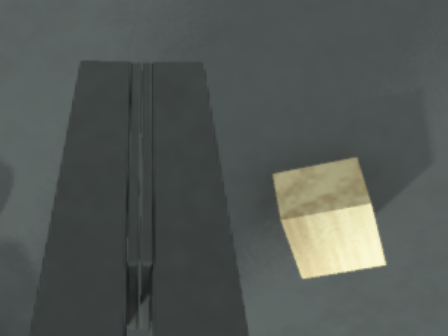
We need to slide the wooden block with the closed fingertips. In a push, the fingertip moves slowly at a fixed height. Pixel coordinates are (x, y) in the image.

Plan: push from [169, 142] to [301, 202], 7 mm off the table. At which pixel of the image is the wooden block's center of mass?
[329, 219]

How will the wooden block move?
It slides along with almost no turn.
